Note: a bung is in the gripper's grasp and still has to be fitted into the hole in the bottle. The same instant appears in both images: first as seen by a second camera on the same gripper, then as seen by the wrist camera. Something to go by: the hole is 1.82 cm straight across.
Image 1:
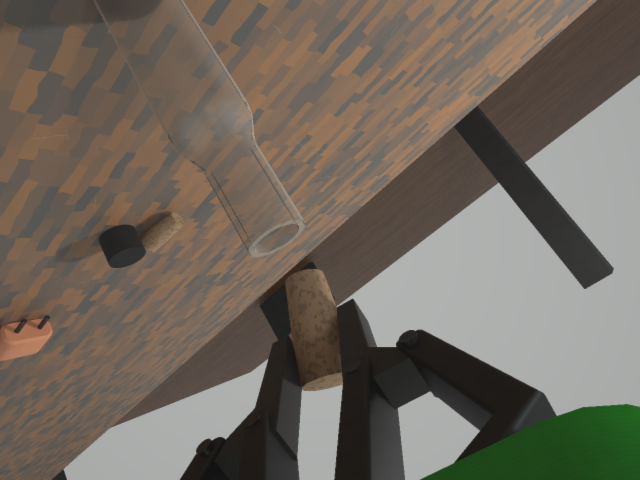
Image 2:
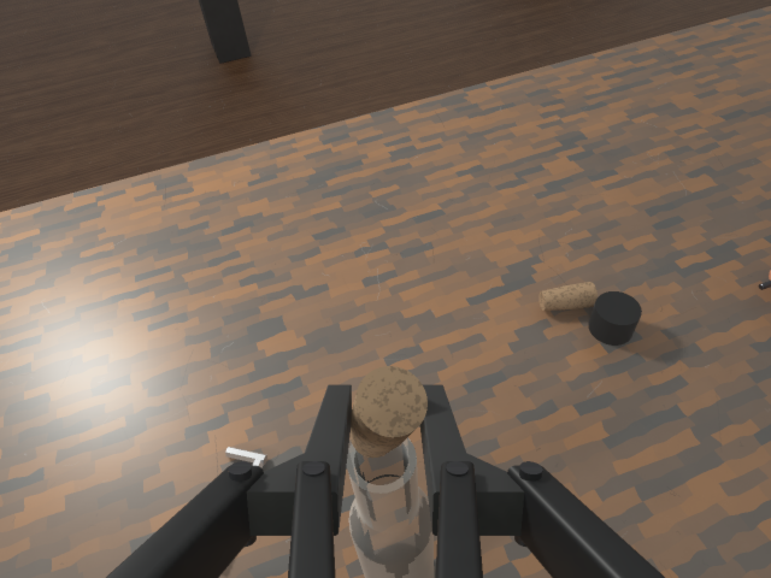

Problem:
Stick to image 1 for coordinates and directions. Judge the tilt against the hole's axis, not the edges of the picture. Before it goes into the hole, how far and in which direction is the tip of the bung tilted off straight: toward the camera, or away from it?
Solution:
11° away from the camera
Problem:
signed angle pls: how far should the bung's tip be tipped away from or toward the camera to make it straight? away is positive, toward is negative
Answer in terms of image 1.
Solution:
-11°
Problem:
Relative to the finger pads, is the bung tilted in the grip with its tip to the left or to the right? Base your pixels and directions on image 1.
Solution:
Right
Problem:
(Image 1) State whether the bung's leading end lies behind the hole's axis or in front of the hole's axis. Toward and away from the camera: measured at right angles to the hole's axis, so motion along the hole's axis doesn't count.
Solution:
In front
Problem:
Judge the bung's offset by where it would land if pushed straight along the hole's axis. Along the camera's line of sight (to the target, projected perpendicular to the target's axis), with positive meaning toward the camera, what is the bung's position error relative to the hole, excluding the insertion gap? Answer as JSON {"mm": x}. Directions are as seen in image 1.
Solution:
{"mm": 0.9}
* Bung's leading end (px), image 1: (304, 278)
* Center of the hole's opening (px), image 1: (277, 238)
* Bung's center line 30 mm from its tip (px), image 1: (325, 361)
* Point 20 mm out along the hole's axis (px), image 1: (304, 284)
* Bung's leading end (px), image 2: (372, 434)
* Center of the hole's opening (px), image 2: (381, 458)
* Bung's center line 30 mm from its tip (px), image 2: (387, 407)
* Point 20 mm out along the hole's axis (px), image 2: (376, 430)
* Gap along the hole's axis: 1.83 cm
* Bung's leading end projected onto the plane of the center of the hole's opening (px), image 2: (377, 460)
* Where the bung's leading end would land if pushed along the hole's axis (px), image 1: (279, 236)
